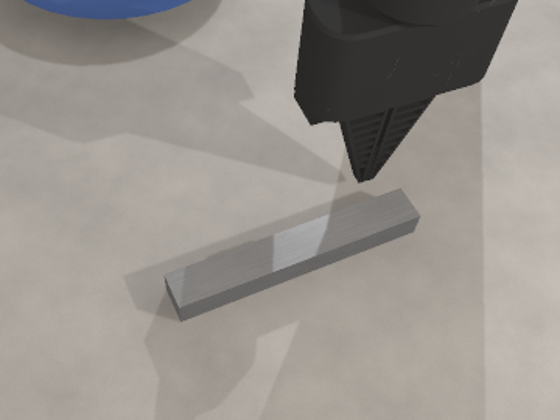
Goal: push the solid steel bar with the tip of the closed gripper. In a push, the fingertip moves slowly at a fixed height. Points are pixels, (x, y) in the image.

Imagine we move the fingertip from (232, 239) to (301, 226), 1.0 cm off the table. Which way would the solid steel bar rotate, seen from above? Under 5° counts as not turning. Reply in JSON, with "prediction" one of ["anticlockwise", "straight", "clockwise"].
{"prediction": "straight"}
